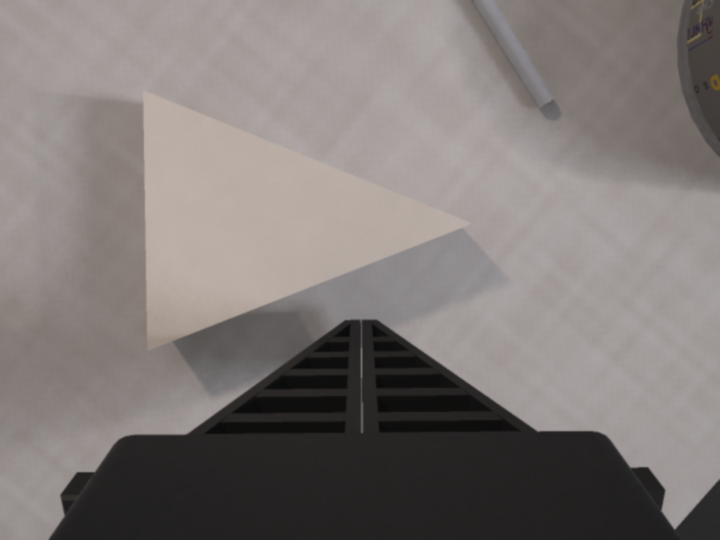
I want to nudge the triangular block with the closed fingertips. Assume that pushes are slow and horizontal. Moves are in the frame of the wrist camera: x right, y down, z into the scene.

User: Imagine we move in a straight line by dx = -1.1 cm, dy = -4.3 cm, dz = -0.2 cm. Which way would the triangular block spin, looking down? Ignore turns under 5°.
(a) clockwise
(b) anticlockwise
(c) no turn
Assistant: b

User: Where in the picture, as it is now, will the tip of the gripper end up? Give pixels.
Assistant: (317, 182)

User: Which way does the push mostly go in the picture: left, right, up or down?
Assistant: up

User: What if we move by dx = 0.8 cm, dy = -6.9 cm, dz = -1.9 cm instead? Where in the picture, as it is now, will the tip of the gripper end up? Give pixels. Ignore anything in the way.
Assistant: (398, 53)

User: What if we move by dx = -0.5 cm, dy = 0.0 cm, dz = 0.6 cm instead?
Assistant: (343, 345)
